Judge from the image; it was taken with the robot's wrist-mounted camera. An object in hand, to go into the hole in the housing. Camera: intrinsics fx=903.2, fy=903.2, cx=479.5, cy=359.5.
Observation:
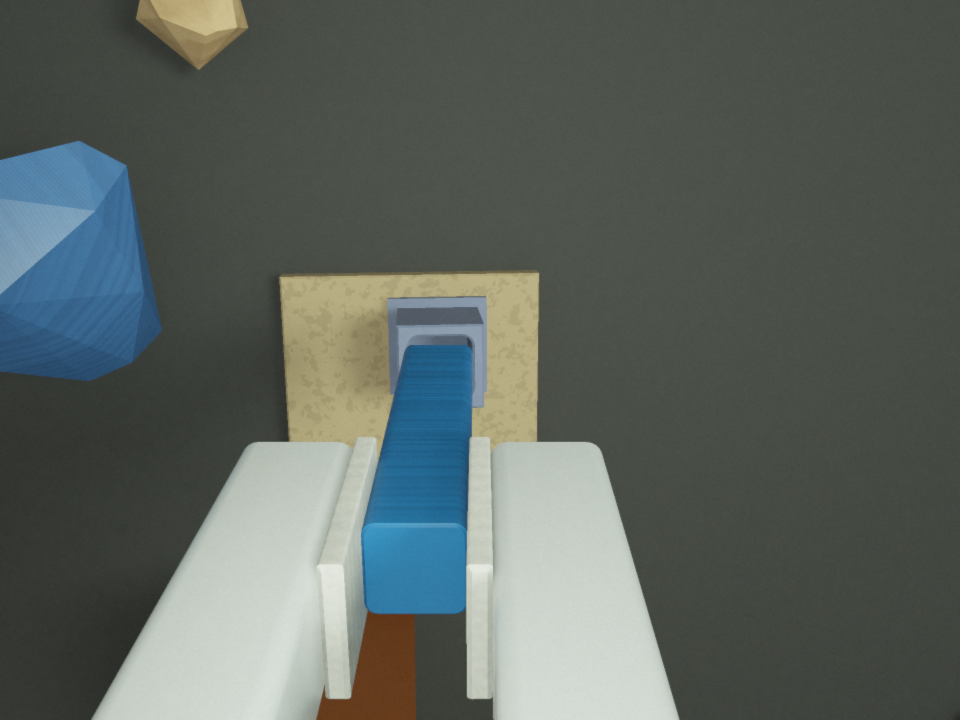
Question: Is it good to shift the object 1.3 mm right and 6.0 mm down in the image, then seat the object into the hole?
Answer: No. Swing the object's back end 4 deg right and 5 deg up in the image, pivoting on its tip. Then make that move, and slide it straight in.
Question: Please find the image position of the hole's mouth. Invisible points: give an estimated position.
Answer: (440, 367)
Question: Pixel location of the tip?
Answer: (438, 376)
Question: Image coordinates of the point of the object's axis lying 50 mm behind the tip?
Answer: (419, 535)
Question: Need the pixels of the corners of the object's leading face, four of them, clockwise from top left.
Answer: (404, 344), (472, 344), (472, 407), (405, 407)
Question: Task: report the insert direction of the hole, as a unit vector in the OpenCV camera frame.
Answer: [-0.08, -0.25, 0.97]
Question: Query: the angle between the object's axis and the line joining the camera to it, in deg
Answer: 21 deg
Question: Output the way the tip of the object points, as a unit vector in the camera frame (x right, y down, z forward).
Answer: [0.00, -0.34, 0.94]
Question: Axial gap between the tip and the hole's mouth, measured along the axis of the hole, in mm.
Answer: Unclear when looking along the axis: about 15 to 33 mm. A look from the side would help.
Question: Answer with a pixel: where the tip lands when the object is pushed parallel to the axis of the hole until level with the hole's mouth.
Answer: (434, 338)
